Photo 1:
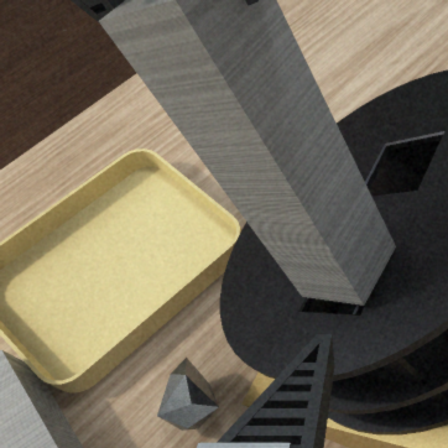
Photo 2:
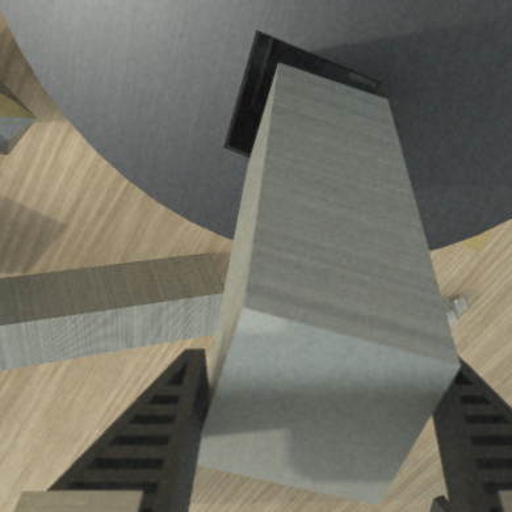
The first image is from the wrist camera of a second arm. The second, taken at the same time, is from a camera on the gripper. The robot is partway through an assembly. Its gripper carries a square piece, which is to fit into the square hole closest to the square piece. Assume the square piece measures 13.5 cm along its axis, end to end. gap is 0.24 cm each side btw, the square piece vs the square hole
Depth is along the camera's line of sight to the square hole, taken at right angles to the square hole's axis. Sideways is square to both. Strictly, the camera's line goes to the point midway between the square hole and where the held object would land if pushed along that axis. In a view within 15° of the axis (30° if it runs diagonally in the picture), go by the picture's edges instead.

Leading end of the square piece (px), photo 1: [349, 271]
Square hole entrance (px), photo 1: [345, 277]
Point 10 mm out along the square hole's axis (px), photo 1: [333, 265]
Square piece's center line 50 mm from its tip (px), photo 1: [301, 193]
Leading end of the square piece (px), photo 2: [315, 134]
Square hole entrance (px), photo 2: [299, 117]
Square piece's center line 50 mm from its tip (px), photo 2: [316, 200]
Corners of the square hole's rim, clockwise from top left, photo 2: [258, 33], [379, 85], [334, 190], [226, 146]
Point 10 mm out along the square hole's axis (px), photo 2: [292, 129]
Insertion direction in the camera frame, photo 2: [0.19, -0.61, 0.77]
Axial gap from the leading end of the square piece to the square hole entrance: 5.7 mm
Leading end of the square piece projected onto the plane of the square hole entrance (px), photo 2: [318, 127]
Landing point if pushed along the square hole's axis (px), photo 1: [355, 278]

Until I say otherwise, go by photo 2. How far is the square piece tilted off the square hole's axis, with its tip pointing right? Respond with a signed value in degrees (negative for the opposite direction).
-9

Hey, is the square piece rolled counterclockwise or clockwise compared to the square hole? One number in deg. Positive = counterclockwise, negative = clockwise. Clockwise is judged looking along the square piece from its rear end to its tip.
1

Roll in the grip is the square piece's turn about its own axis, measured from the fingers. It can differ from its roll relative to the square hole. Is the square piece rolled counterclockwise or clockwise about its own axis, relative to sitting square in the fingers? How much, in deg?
Clockwise, 18 degrees

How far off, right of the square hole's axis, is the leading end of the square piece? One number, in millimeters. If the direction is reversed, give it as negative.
7.5

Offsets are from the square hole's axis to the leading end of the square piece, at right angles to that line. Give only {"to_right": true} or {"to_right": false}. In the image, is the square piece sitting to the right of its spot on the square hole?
{"to_right": true}

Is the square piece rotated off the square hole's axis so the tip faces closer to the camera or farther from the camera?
Farther

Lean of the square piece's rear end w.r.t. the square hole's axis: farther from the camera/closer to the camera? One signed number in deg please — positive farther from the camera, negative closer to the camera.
-7

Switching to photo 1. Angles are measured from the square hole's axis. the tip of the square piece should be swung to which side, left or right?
right
